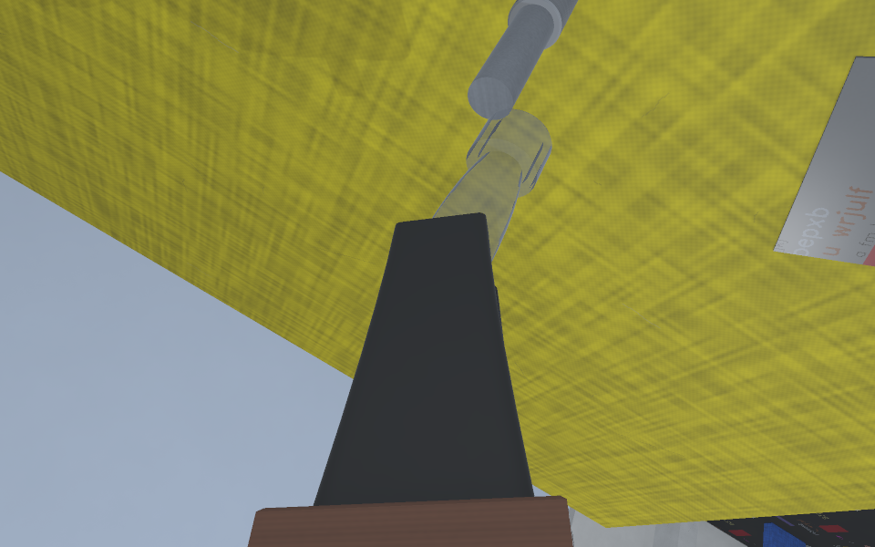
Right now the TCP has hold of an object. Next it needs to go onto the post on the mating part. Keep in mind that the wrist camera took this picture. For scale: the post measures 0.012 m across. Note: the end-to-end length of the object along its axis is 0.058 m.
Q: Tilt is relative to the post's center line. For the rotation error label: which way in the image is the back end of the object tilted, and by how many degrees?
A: Left, 2°
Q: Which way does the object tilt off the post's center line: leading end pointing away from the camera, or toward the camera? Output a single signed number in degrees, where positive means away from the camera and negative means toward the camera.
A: -1
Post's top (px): (490, 99)
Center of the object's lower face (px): (517, 139)
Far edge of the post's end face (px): (481, 116)
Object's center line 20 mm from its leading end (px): (486, 195)
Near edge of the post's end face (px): (499, 80)
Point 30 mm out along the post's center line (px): (445, 174)
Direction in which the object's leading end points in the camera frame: [0.41, -0.73, 0.54]
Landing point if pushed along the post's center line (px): (531, 110)
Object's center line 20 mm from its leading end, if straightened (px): (489, 194)
